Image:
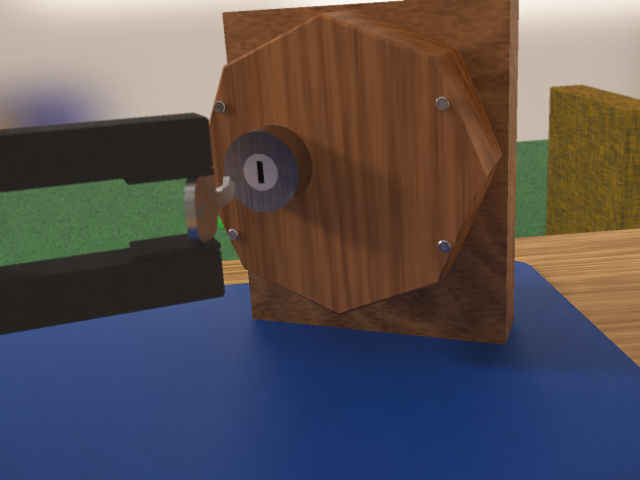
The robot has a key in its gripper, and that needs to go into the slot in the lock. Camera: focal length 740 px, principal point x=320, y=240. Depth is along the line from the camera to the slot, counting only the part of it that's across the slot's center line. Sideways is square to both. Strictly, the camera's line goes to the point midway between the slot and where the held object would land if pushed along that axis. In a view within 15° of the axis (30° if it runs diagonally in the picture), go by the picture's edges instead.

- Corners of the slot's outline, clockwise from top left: x=256, y=161, x=262, y=161, x=264, y=183, x=258, y=183
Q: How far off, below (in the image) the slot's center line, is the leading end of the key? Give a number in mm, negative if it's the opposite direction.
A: -0.6
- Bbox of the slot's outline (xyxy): [256, 161, 264, 183]
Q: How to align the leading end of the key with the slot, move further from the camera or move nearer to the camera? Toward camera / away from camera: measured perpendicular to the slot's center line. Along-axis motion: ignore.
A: Further
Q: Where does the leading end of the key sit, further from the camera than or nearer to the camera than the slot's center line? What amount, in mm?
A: Nearer, 7.9 mm
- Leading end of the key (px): x=231, y=185
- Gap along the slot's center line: 34.8 mm
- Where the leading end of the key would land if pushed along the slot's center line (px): x=276, y=162
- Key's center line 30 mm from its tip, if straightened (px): x=182, y=210
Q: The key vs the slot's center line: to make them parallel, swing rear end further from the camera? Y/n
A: Yes
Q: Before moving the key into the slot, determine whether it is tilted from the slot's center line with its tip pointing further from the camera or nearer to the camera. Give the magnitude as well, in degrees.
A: Further, 11.6°
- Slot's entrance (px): x=260, y=172
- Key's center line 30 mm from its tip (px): x=201, y=206
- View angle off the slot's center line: 29.0°
